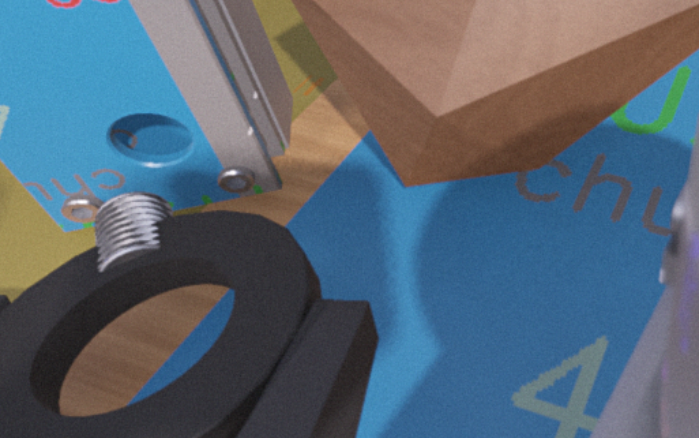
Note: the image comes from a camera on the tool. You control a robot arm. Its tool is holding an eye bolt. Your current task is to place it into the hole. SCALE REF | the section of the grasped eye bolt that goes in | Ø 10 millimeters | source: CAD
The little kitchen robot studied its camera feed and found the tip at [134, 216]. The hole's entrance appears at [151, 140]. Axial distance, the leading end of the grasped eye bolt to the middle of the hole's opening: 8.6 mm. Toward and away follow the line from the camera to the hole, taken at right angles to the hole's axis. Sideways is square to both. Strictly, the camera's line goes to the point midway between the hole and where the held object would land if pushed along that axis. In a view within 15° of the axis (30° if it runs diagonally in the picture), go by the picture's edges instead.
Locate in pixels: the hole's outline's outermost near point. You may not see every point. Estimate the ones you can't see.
[158, 116]
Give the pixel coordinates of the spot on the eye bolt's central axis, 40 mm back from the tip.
[158, 422]
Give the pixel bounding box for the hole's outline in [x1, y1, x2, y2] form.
[109, 115, 192, 165]
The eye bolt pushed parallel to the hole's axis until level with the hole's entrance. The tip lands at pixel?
[145, 176]
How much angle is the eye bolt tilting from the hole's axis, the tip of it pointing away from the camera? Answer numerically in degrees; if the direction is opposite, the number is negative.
13
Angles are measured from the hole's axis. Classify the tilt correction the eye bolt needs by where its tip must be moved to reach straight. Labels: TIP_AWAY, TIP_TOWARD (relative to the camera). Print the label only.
TIP_TOWARD
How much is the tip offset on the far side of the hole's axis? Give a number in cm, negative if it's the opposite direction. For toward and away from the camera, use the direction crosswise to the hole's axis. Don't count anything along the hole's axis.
0.82
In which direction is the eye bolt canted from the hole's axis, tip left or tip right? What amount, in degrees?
Left, 11°
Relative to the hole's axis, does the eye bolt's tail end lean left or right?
Right
